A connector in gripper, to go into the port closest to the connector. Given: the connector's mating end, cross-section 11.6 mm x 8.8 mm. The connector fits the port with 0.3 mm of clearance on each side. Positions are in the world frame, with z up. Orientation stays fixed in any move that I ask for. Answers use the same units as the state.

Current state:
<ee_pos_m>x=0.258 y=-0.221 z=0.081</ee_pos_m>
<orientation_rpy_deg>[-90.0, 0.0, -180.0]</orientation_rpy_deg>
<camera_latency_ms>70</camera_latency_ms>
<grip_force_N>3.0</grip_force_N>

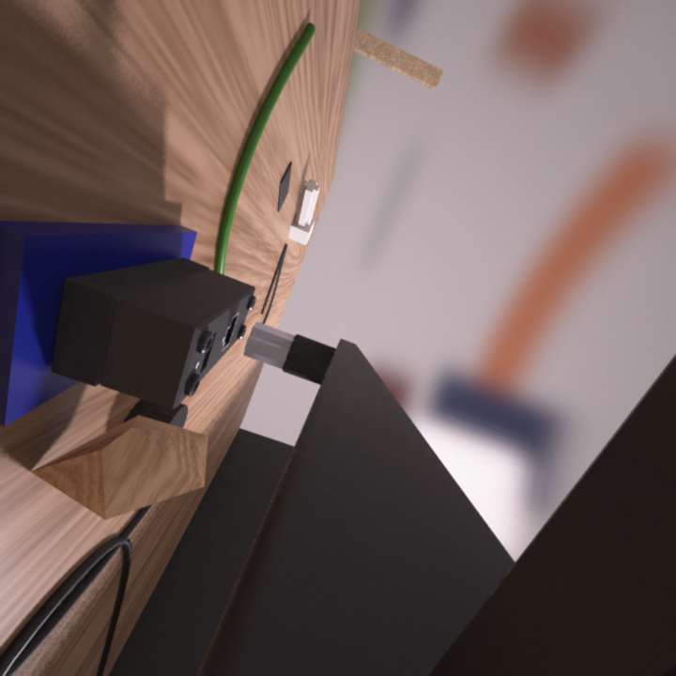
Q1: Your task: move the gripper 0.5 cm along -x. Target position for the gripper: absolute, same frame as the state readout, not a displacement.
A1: x=0.253 y=-0.221 z=0.081
